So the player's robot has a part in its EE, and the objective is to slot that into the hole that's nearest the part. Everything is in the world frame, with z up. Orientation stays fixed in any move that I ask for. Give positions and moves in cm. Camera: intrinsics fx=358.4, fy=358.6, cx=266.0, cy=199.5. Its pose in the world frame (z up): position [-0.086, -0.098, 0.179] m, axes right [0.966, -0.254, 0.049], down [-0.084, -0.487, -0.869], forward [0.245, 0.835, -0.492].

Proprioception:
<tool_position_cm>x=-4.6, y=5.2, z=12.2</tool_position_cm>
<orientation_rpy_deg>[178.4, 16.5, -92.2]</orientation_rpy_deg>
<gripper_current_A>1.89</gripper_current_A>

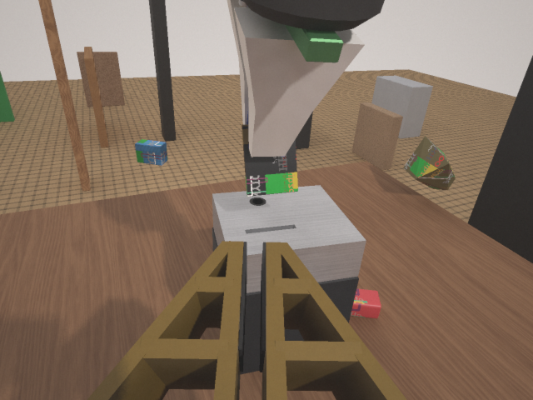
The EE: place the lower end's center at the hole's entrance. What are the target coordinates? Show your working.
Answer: Now at x=-4.6, y=5.2, z=12.2
Move by x=0.0, y=-0.2, z=-1.9
x: -4.6 + 0.0 = -4.6
y: 5.2 - 0.2 = 5.0
z: 12.2 - 1.9 = 10.3
Answer: x=-4.6, y=5.0, z=10.3
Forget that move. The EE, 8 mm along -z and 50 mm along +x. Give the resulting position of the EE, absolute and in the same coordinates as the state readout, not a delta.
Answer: x=0.4, y=5.2, z=11.4
